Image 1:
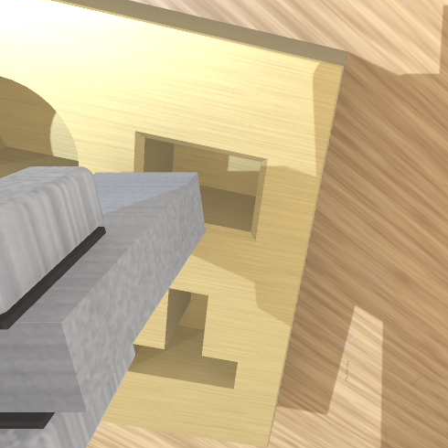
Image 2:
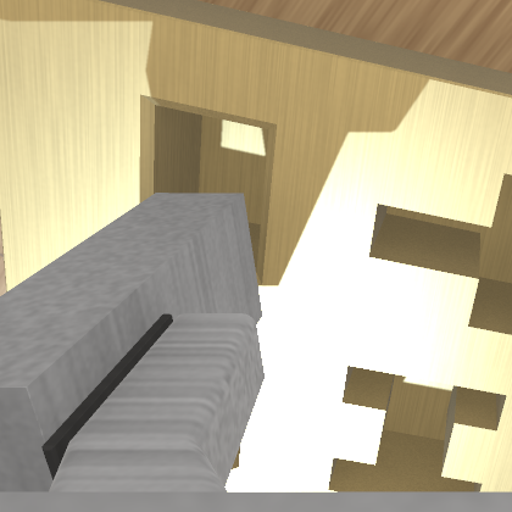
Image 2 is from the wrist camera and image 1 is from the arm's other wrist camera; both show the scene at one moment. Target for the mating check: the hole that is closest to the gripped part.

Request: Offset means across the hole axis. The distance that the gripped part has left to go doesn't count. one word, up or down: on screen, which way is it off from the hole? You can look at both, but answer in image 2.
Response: down

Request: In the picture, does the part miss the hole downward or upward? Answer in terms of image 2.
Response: It misses downward in the picture.

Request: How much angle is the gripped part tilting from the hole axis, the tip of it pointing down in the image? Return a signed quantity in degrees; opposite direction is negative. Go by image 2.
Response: 0

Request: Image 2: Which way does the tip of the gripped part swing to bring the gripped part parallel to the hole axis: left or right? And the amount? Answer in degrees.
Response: Left, 1°

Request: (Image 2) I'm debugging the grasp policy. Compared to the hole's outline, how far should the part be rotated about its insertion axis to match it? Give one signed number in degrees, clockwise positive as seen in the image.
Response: 13°

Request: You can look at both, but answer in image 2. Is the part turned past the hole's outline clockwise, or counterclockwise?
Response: counterclockwise

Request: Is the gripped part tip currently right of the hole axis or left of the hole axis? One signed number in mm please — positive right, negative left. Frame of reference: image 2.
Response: +1.1

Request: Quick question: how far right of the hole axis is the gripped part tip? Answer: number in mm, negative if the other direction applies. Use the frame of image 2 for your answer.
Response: +1.1
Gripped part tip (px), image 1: (152, 202)
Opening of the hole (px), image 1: (198, 189)
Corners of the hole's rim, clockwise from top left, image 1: (142, 139), (259, 164), (249, 235), (139, 213)
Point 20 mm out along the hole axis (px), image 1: (164, 232)
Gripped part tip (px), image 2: (211, 256)
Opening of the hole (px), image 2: (204, 195)
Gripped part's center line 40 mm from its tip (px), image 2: (54, 414)
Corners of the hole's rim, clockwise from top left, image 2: (150, 106), (266, 131), (253, 275), (148, 255)
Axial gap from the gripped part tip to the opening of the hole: 4.3 mm
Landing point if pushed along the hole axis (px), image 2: (221, 245)
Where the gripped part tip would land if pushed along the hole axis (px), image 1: (160, 194)

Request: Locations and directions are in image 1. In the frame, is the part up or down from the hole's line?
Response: It's down from the line in the frame.

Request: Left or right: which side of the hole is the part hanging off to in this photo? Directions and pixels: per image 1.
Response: left

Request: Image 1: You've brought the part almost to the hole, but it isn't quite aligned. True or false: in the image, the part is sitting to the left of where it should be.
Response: True
